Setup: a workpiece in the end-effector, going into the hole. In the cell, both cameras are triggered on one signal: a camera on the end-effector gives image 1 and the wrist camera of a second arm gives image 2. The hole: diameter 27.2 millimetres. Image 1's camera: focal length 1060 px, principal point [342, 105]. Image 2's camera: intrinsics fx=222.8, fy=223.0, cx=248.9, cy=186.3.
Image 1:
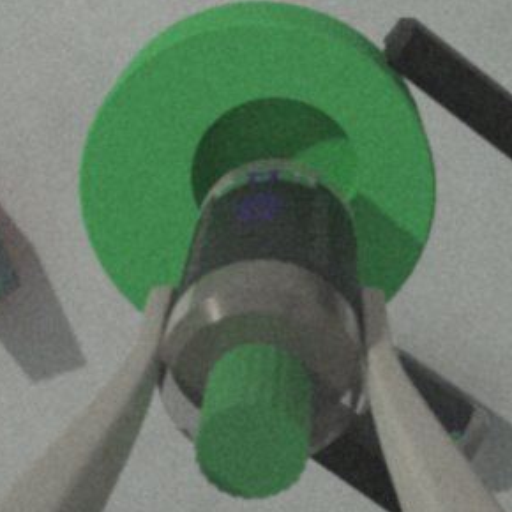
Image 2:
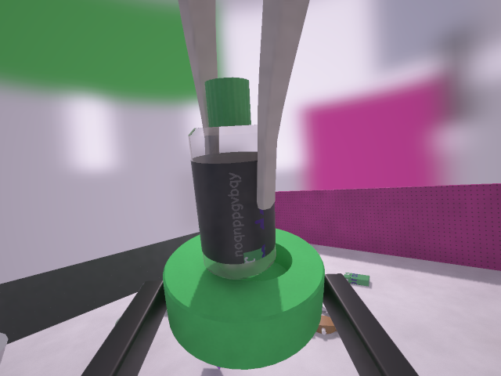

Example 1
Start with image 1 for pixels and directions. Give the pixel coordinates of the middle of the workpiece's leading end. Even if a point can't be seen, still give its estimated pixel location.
[277, 227]
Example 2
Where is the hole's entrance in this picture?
[275, 178]
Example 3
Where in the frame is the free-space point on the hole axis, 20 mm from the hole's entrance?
[270, 228]
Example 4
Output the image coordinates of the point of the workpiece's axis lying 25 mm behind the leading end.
[268, 304]
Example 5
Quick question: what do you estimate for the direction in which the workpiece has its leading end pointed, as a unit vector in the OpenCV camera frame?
[-0.01, -0.32, 0.95]
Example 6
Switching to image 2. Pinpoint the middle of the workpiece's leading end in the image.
[240, 259]
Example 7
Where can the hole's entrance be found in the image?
[255, 257]
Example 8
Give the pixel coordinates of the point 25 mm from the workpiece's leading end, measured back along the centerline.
[235, 191]
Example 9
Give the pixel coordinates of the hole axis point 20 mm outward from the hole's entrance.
[254, 206]
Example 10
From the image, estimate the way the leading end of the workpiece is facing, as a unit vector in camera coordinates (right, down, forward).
[0.05, 0.96, 0.27]
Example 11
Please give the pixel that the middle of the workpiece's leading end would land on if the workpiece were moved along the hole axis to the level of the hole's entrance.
[240, 265]
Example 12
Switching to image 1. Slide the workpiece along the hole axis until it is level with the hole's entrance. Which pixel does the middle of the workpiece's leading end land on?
[278, 221]
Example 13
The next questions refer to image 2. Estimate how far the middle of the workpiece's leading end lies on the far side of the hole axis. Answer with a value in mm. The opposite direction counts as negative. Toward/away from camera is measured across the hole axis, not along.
-5
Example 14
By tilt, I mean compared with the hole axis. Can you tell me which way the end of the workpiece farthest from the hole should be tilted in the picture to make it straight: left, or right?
Right
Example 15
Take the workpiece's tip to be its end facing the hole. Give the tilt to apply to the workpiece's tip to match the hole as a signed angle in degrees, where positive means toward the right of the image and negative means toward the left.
-2°
